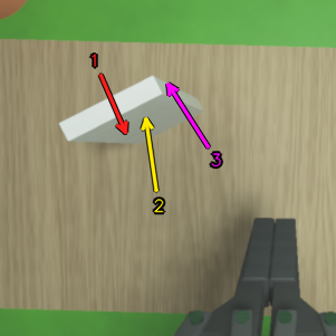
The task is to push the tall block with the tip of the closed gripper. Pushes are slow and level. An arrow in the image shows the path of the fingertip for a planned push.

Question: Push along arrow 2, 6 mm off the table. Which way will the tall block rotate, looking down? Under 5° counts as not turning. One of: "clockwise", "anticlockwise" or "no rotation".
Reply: clockwise
